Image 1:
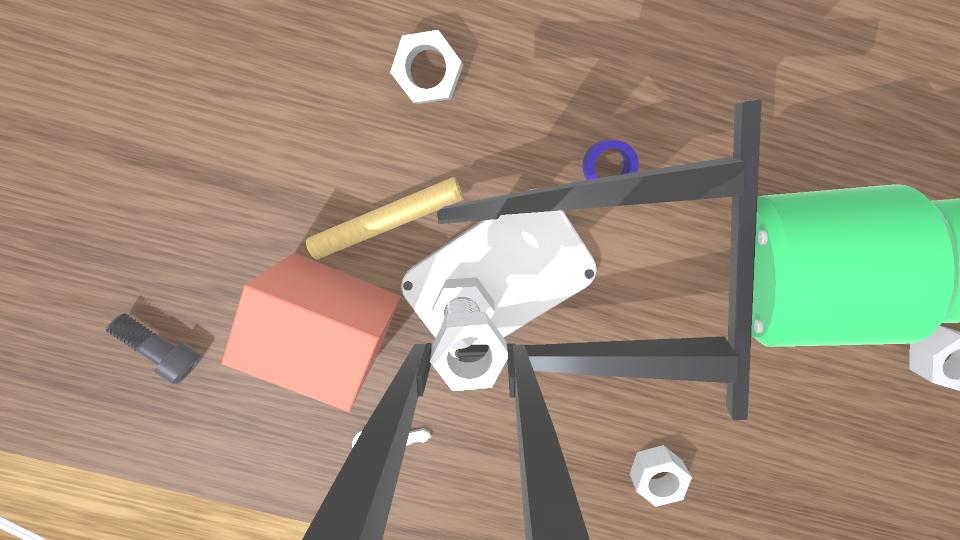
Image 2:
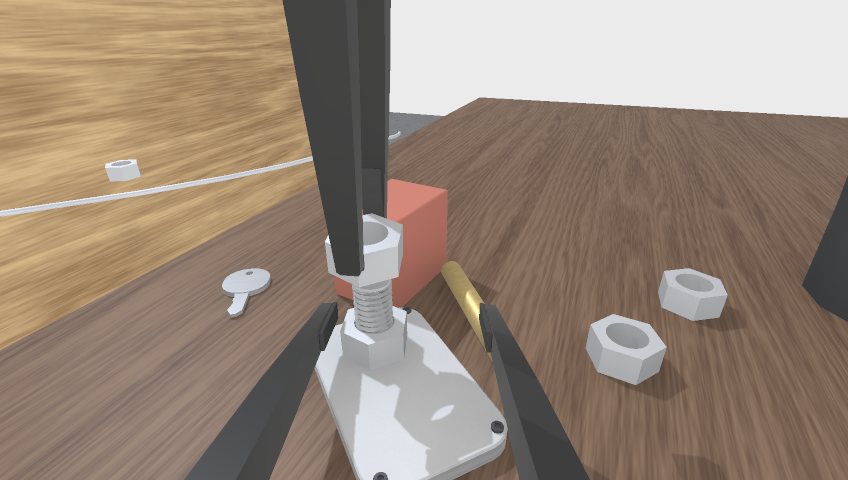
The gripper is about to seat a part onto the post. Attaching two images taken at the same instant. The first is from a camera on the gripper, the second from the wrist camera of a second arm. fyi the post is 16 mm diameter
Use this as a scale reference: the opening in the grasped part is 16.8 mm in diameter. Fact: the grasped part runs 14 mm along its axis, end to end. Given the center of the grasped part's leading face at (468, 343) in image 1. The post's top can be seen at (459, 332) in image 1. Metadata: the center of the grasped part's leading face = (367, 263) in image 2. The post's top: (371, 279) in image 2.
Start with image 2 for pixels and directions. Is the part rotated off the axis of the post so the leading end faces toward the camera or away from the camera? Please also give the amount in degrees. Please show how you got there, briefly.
If it were straight, the part would be seen about 60° from end-on
It's seen about 55° from end-on
Its back end leans 60 - 55 = 5° toward the camera, so its leading end points away from the camera
Answer: Away, 5 degrees
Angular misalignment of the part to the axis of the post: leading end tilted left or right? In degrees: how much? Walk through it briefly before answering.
Leading end at (367, 263)
10 mm back along its center line: (365, 241)
If it were straight, that would be at (365, 240)
The difference has a component of 0.3 px right
At about 2.75 px/mm, that's 0.3 / 2.75 = 0.1 mm
Its back end leans asin(0.1 / 10) = 1° that way, so its leading end points left
Answer: Left, 1 degree
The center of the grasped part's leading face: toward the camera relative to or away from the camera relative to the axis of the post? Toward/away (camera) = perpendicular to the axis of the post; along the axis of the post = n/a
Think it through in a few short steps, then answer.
Image 2: leading end at (367, 263), post at (371, 279)
Image 1: leading end at (468, 343), post at (459, 332)
Let g be the gap along the axis, d the offset away from image 2's camera, and s the offset to the right in image 2
s ≈ -1.3 mm
In image 2 it looks 6.1 mm out along the axis: 0.85 g + 0.53 d = 6.1
In image 1 it looks 4.4 mm across the axis (right is positive): -0.9 d - 0.43 s = 4.4
Solving: g = 9.8 mm, d = -4.3 mm
Answer: Toward
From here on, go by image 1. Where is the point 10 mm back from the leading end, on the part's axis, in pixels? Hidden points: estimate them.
(469, 354)
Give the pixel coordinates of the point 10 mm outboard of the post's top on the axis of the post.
(457, 343)
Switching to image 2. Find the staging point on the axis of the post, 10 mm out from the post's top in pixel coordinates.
(370, 257)
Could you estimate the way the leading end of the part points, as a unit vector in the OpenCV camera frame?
[-0.01, 0.85, 0.52]
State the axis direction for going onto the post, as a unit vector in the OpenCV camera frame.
[0.01, 0.90, 0.45]
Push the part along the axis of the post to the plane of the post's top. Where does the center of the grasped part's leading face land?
(368, 285)
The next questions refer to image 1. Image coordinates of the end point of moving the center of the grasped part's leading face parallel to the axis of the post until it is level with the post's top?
(469, 332)
